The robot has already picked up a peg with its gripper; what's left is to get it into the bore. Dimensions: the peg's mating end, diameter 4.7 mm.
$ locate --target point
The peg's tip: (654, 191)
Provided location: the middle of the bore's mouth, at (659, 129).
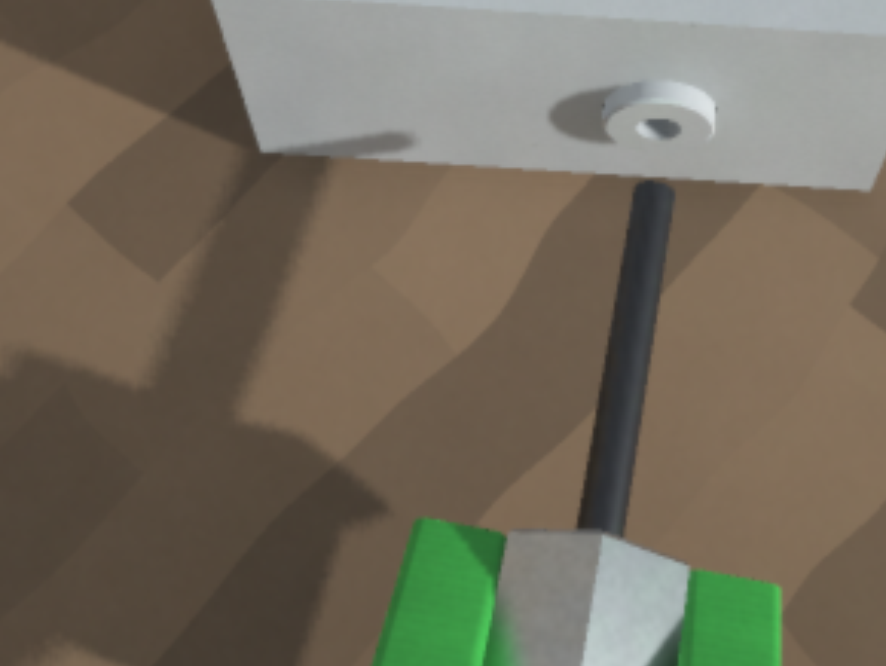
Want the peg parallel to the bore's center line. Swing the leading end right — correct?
No
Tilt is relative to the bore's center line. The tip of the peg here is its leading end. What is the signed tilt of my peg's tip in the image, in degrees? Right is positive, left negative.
6°
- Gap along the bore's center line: 9.4 mm
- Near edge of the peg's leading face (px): (655, 181)
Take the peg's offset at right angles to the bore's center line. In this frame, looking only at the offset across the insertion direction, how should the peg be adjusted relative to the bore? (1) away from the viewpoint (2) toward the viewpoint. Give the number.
1
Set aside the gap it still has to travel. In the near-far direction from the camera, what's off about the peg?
It's too near the camera.
